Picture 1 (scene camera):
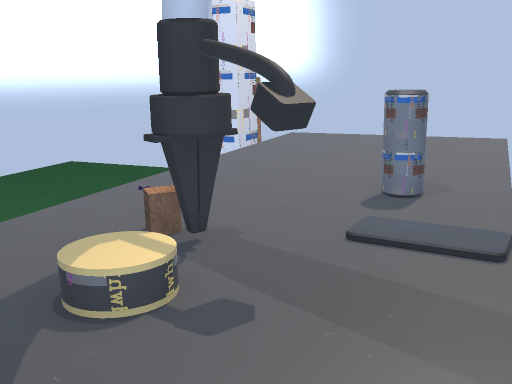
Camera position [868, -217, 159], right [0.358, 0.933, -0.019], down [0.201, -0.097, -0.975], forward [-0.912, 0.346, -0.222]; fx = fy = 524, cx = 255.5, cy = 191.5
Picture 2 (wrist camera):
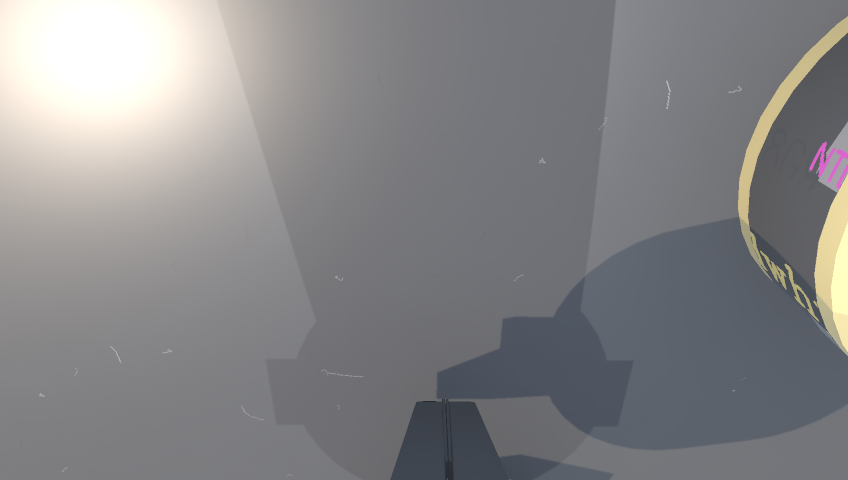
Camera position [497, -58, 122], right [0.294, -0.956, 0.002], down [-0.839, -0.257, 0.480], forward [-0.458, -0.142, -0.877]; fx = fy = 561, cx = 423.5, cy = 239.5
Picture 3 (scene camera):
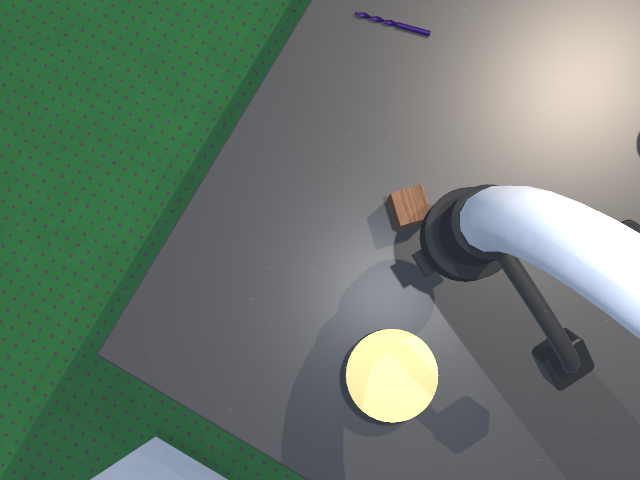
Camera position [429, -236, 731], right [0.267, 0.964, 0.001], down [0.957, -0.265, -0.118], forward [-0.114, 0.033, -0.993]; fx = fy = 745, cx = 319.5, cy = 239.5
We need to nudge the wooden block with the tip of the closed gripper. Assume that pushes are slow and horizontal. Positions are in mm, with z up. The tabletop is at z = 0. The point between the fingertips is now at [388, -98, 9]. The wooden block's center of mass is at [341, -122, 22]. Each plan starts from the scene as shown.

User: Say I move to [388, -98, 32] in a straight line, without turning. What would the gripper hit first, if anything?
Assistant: Nothing

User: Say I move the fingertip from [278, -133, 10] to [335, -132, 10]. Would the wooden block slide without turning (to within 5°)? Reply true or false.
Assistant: false

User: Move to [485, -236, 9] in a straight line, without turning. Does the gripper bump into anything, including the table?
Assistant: Yes.
